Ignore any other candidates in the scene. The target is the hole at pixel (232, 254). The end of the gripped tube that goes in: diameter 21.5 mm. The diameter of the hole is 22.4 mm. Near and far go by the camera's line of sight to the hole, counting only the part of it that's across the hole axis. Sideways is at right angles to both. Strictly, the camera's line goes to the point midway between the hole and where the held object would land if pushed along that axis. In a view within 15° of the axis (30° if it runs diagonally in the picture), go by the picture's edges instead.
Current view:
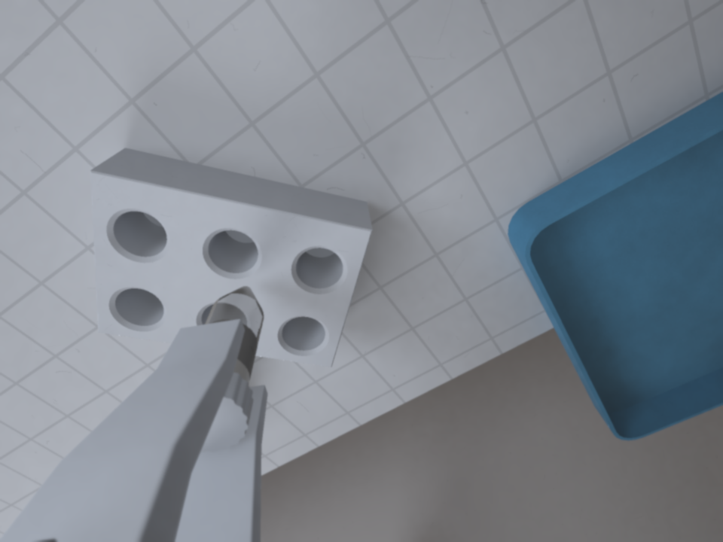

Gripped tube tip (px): [245, 290]
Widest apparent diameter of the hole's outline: 51 px
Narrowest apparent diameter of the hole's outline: 42 px
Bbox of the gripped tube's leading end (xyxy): [239, 285, 251, 295]
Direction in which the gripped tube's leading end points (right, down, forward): [-0.06, -0.49, 0.87]
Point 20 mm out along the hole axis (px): [223, 277]
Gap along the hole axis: 8.4 mm
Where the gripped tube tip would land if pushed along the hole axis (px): [248, 281]
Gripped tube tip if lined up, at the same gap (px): [228, 263]
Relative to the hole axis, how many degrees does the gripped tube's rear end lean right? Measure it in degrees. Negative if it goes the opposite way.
-1
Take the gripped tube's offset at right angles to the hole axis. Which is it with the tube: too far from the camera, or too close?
Too far from the camera, 11.1 mm.
